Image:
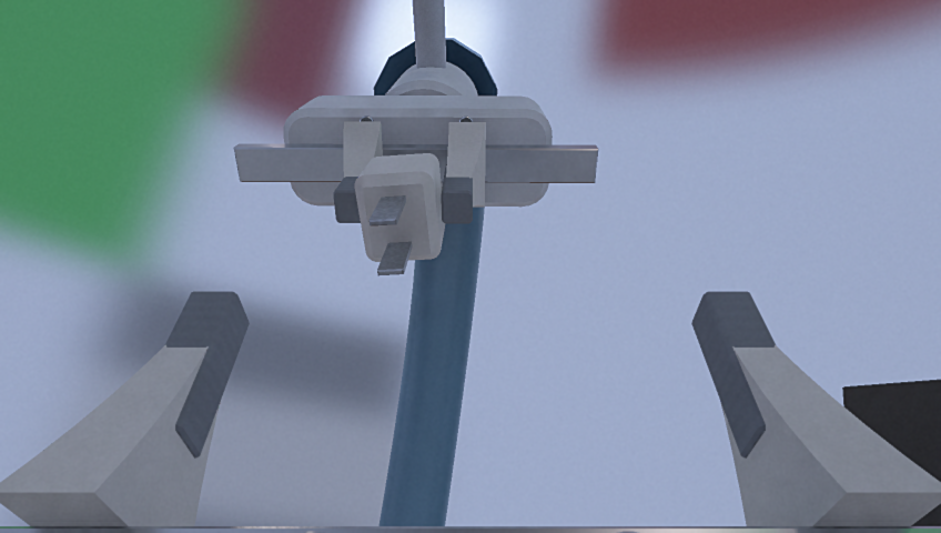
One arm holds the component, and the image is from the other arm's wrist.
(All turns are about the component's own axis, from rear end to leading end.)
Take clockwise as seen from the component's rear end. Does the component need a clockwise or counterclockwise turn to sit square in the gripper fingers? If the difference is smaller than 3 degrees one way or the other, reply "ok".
Counterclockwise
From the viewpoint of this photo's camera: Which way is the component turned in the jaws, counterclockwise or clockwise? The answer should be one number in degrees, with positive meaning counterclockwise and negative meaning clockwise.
5
